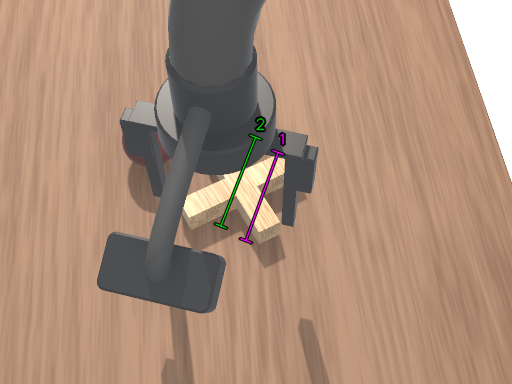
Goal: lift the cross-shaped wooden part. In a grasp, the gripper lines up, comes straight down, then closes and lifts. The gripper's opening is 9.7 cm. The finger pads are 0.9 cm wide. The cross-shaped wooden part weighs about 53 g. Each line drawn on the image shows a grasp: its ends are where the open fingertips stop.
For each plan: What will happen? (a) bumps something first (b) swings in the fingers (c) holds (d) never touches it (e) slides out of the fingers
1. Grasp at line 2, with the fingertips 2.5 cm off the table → d
